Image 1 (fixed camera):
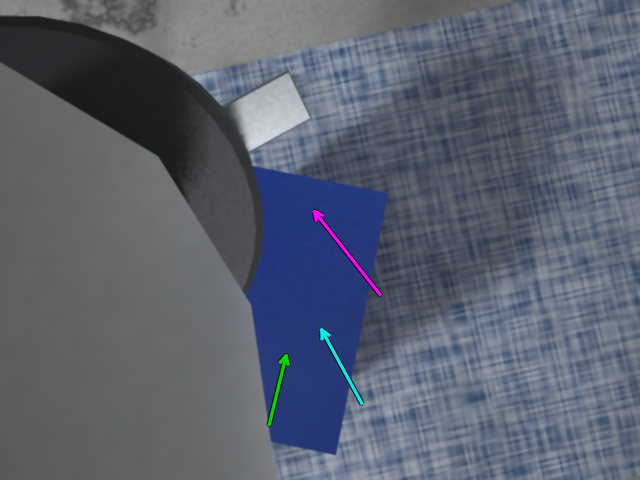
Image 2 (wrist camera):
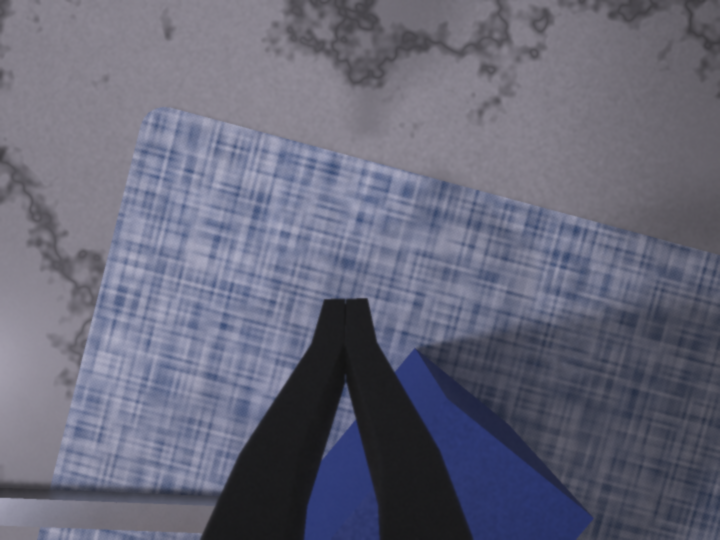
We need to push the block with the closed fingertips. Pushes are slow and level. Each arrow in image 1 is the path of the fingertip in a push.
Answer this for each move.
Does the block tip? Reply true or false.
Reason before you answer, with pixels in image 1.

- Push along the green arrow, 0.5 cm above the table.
Center of mass: (298, 298)
Path: (269, 424) to (286, 355)
The push is 0.5 cm up, and the edge of the base is 6.3 cm past the center of mass.
Tipping takes table friction over about 12.6, and most tables have less.
Answer: false
